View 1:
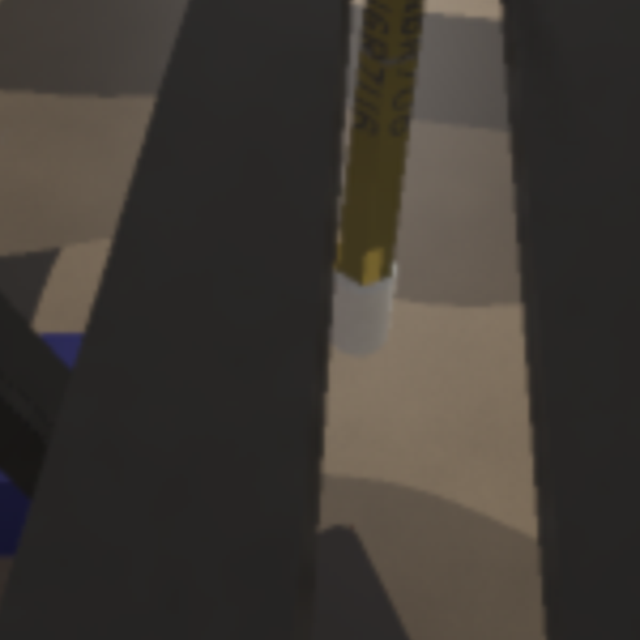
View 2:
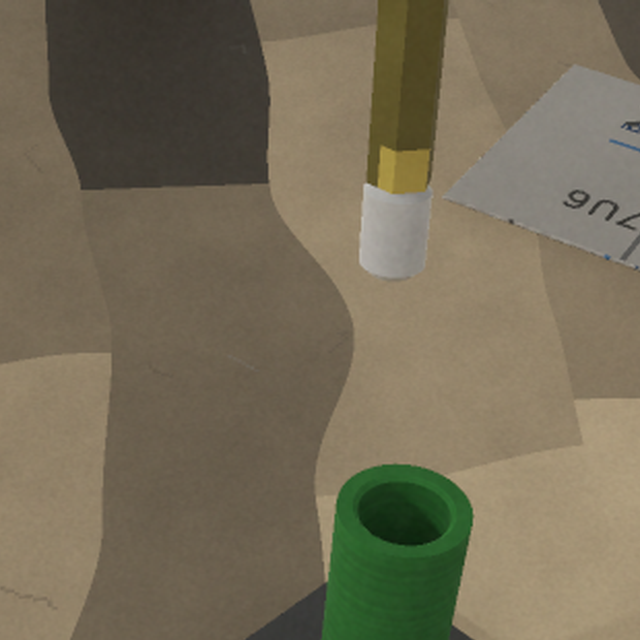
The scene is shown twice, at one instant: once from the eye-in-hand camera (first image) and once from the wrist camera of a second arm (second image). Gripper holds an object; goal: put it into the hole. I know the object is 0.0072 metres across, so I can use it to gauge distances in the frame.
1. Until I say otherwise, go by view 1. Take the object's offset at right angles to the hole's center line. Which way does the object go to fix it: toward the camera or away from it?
Away from the camera, 2.5 mm.

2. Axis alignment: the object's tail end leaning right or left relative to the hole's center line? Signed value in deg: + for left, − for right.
-5

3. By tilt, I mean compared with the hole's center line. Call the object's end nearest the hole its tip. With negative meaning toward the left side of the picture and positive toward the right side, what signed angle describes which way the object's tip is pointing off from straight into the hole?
-5°

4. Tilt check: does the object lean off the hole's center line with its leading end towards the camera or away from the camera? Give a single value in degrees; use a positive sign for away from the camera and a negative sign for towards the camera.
1

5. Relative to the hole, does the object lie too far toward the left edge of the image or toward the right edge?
It lies too far toward the right edge.

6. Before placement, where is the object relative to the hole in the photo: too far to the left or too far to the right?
It's too far to the right.
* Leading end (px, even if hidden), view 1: (356, 334)
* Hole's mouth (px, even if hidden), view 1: (233, 479)
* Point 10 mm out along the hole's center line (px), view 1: (231, 410)
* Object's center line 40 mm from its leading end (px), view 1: (391, 30)
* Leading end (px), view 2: (391, 270)
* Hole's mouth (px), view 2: (405, 509)
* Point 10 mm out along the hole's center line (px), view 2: (415, 441)
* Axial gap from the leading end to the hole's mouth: 22.2 mm
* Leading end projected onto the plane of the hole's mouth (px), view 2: (371, 429)
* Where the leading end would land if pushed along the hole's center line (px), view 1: (356, 489)

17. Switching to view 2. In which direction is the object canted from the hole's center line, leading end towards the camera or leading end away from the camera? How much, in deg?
Towards, 5 deg

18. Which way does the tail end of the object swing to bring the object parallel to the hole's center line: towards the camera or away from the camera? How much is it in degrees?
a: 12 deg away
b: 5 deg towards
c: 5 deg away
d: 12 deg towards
b
